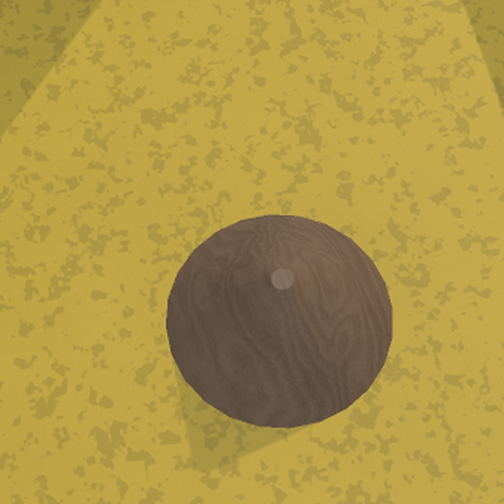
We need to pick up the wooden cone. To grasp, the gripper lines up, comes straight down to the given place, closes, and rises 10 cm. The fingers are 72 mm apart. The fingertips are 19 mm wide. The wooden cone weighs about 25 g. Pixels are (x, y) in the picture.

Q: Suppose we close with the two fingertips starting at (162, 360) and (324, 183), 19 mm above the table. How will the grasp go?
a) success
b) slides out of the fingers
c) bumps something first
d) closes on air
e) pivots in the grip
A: b
